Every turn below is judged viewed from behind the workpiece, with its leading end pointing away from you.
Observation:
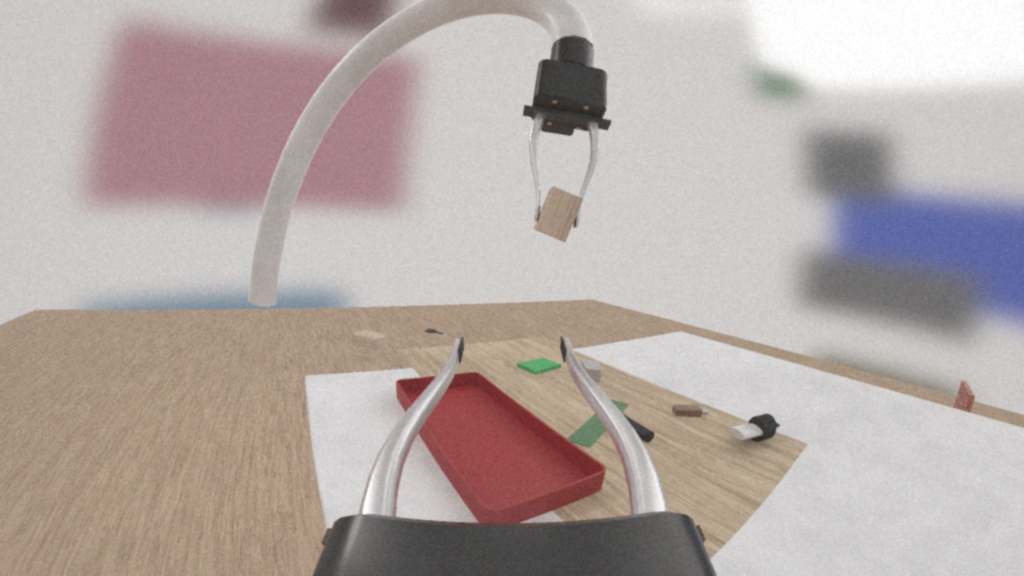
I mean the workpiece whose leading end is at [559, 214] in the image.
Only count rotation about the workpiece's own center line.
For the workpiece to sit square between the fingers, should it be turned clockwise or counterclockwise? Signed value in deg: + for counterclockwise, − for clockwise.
-14

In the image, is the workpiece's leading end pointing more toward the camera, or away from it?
Toward
